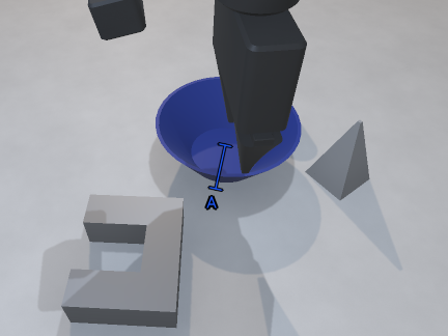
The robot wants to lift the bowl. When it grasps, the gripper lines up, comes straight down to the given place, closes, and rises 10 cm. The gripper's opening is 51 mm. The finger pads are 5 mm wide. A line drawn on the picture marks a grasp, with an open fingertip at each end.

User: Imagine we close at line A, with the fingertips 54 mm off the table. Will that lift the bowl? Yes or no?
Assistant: No
